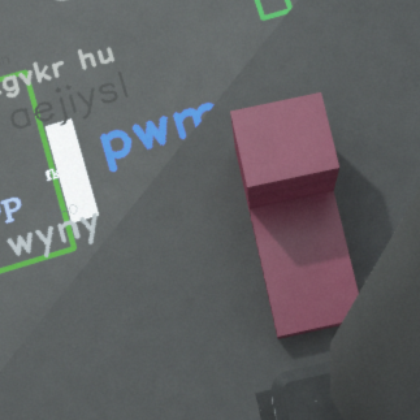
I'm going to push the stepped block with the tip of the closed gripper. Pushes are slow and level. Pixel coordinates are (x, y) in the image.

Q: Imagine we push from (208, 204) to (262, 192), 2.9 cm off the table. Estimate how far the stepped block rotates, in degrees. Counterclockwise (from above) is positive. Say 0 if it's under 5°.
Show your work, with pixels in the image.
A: In the image, it goes mostly right.
The center of mass is at (290, 189).
The push's line passes through the center of mass.
Pushing right, through the center of mass, slides it with almost no turn.
Answer: 0
